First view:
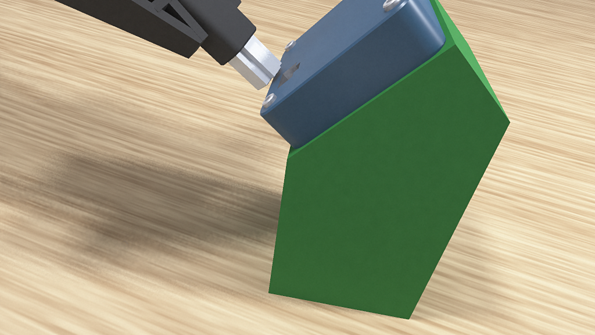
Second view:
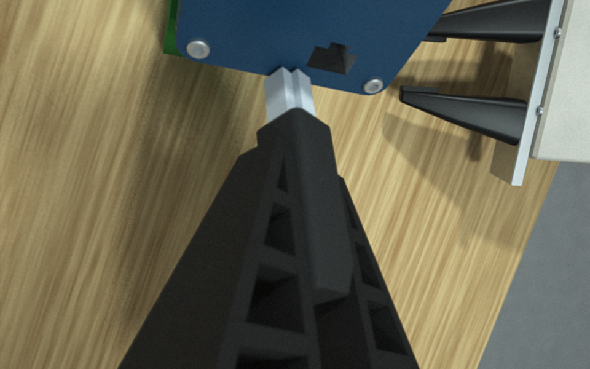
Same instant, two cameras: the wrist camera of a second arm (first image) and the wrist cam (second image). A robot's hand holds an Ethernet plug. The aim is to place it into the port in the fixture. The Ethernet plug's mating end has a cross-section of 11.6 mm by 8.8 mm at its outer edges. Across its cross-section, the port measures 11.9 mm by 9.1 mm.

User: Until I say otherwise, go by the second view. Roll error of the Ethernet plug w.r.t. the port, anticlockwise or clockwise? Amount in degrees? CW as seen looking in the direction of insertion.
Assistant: 29° clockwise

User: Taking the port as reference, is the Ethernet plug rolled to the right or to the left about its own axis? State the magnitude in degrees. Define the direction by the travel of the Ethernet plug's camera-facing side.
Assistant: 29° right

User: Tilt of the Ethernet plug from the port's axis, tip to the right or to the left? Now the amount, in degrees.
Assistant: 0°

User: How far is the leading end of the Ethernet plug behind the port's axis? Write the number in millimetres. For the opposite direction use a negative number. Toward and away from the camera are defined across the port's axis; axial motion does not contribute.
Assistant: +4.0

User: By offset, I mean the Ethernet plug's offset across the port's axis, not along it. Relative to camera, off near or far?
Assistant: Far

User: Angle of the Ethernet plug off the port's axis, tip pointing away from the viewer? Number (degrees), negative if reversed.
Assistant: -2

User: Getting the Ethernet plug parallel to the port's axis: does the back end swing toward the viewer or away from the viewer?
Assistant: toward

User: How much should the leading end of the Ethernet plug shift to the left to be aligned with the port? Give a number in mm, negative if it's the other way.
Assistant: -12.2

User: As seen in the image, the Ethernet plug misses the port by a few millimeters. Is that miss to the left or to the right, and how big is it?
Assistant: To the left, 12.2 mm
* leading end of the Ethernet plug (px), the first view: (270, 77)
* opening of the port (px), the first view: (287, 75)
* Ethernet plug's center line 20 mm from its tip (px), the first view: (229, 37)
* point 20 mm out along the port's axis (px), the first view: (245, 30)
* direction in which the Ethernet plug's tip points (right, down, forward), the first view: [0.70, 0.61, 0.38]
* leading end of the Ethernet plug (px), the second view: (287, 83)
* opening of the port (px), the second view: (331, 61)
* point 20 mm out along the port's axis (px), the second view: (343, 121)
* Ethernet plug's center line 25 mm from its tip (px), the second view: (297, 163)
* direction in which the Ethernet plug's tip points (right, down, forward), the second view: [-0.10, -0.88, 0.47]
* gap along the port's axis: 1.3 mm
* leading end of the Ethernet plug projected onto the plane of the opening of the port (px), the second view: (287, 79)
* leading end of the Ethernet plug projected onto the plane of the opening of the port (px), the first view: (272, 79)
